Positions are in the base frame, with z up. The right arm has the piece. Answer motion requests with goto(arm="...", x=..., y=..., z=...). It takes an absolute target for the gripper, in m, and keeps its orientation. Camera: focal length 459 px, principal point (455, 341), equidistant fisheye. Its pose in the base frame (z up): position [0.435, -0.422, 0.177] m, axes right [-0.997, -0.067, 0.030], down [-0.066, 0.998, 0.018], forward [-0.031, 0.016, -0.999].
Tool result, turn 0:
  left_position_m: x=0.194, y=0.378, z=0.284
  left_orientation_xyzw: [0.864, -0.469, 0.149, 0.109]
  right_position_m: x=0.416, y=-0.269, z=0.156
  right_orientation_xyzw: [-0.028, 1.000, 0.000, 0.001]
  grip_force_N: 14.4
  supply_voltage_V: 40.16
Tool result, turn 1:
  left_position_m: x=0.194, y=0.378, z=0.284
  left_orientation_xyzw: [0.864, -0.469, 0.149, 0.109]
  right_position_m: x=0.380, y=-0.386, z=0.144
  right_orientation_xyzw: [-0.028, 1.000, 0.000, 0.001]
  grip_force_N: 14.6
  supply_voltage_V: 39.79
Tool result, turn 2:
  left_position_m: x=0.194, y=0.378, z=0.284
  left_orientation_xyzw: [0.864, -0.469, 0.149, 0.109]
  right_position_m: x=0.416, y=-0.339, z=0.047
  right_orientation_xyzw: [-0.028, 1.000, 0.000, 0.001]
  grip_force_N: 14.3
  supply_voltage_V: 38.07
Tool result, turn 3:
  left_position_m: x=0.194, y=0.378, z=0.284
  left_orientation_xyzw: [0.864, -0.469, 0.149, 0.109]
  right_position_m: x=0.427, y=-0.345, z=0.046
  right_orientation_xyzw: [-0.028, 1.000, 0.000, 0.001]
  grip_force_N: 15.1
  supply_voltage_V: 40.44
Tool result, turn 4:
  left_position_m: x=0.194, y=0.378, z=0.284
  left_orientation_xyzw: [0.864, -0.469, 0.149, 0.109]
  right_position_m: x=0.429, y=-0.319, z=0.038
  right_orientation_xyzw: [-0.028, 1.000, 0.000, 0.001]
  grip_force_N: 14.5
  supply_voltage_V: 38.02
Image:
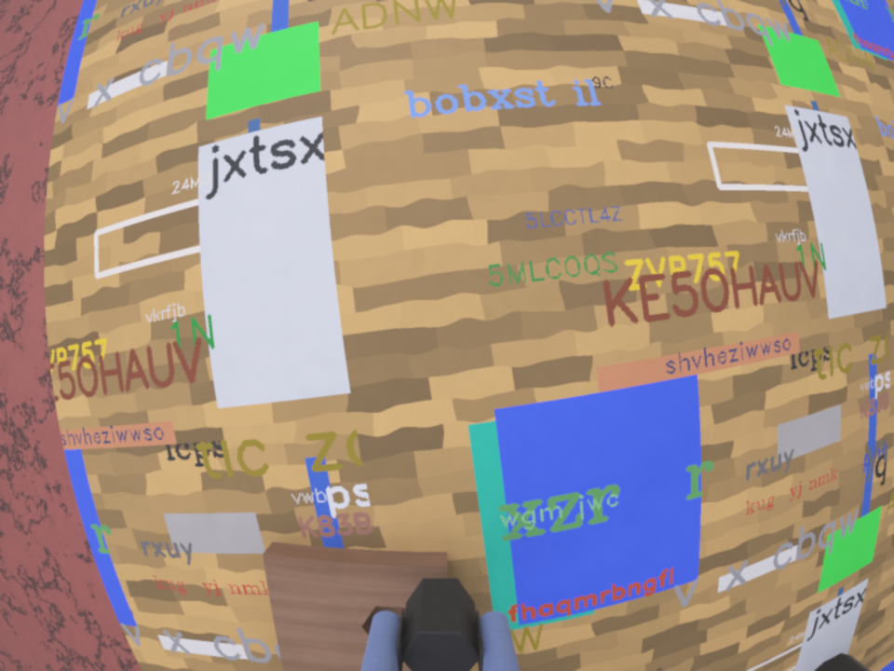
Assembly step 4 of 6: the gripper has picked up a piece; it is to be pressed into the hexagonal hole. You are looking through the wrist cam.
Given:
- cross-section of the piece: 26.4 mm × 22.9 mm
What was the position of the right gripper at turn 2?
x=0.416, y=-0.339, z=0.047

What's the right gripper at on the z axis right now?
0.038 m

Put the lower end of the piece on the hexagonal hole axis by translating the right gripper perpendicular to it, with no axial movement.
goto(arm="right", x=0.448, y=-0.298, z=0.038)
